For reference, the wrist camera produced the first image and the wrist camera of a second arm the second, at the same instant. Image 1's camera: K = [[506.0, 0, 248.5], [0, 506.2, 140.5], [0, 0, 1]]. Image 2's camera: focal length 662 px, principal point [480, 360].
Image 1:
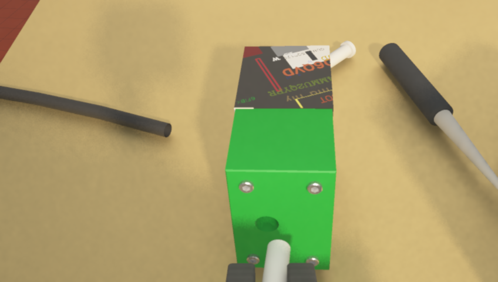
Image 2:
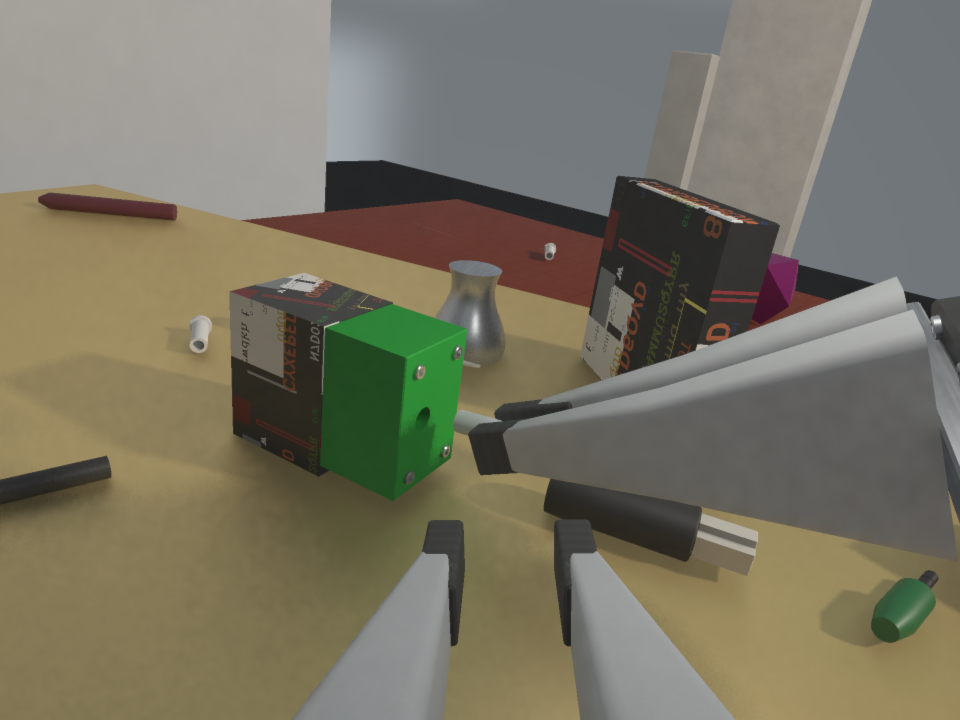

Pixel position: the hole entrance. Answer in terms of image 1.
[266, 224]
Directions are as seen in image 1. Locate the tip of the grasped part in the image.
[278, 248]
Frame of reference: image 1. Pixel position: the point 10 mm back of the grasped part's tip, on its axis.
[275, 275]
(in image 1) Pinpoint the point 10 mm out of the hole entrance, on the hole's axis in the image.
[264, 252]
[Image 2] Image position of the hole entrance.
[422, 418]
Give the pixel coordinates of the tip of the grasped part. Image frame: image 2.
[459, 421]
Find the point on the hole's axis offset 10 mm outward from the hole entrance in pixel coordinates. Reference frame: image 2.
[453, 431]
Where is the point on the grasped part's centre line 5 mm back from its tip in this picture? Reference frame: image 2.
[475, 425]
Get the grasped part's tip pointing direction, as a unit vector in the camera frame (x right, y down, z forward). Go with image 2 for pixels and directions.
[-0.84, -0.19, 0.52]
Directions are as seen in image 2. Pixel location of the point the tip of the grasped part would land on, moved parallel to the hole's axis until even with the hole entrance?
[431, 409]
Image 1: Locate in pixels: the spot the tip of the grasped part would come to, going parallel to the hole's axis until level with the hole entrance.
[280, 221]
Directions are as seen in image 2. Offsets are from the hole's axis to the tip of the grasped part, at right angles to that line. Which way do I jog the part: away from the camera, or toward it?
toward
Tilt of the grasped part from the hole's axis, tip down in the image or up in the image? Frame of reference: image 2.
down
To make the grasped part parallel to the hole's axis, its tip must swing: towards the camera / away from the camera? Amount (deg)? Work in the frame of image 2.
towards, 7 degrees
